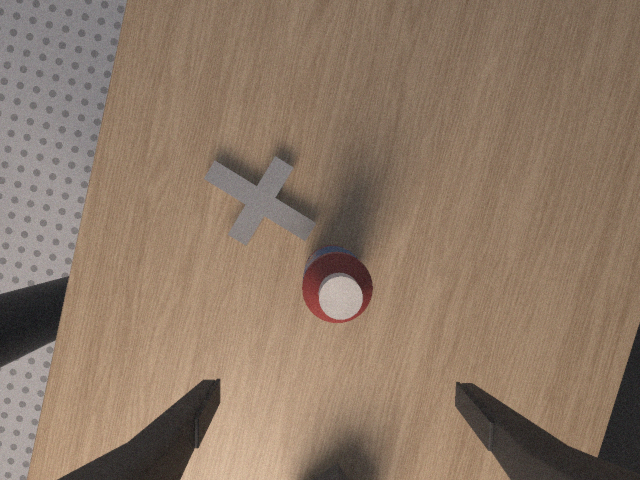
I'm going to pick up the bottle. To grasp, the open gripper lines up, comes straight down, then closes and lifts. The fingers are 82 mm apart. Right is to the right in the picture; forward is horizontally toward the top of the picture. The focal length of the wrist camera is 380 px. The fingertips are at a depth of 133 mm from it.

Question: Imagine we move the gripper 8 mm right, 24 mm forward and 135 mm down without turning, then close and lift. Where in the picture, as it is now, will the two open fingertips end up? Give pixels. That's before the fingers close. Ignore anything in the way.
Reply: (278, 265) and (395, 268)

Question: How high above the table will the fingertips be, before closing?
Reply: 80 mm

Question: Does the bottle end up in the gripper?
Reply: No

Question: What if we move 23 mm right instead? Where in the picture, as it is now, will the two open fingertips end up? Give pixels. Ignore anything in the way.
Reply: (285, 389) and (518, 392)

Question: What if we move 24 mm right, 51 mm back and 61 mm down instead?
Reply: (298, 430) and (455, 432)

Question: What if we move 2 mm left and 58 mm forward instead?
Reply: (211, 222) and (453, 228)
